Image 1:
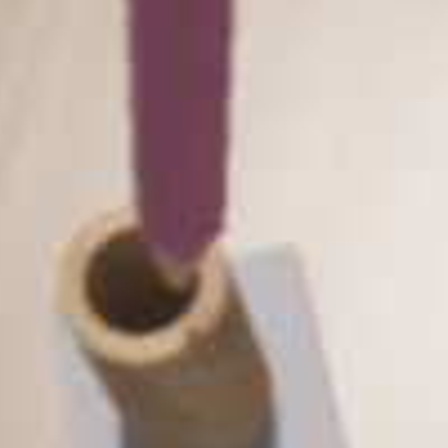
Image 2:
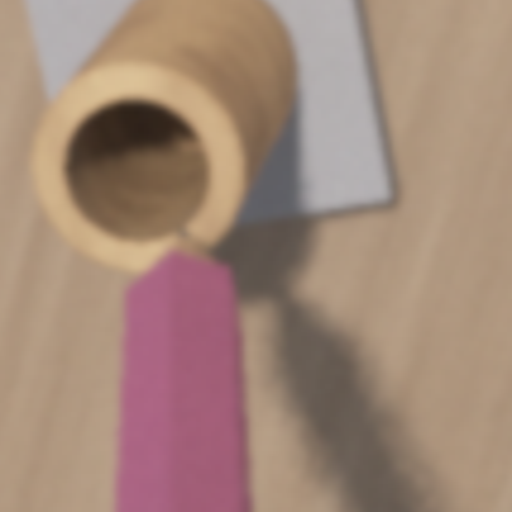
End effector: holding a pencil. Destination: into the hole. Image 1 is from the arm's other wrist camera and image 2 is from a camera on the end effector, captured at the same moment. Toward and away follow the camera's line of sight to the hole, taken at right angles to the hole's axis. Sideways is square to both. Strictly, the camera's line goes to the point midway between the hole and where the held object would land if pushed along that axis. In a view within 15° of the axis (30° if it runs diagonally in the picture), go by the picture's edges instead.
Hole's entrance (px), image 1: [141, 280]
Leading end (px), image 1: [179, 292]
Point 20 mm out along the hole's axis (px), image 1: [101, 198]
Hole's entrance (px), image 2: [136, 171]
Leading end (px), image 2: [183, 235]
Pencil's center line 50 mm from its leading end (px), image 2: [184, 467]
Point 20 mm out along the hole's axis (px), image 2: [87, 246]
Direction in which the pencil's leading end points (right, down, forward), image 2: [-0.02, -0.44, 0.90]
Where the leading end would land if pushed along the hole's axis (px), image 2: [194, 217]
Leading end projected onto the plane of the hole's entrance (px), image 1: [187, 311]
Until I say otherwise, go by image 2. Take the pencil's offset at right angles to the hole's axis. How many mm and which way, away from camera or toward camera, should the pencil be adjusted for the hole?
1 mm toward the camera.
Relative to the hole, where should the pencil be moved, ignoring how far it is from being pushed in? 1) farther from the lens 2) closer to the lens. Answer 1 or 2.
2
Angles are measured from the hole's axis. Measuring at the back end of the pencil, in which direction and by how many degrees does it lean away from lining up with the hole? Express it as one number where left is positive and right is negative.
-8°
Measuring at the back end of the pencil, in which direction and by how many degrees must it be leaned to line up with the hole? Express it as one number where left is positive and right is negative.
+8°
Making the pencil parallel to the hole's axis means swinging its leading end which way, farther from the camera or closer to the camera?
Closer
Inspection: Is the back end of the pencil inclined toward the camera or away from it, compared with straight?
The back end is inclined 5° toward the camera.
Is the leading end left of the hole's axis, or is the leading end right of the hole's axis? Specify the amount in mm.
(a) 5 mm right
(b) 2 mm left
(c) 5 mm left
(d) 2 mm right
a
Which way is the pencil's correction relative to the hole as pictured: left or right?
Left
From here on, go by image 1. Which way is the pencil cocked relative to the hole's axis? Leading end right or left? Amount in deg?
Left, 8 deg
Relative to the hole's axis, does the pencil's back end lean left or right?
Right
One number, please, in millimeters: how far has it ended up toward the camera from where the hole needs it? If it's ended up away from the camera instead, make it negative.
+5 mm
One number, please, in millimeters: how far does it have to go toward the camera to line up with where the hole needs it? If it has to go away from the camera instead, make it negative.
-5 mm
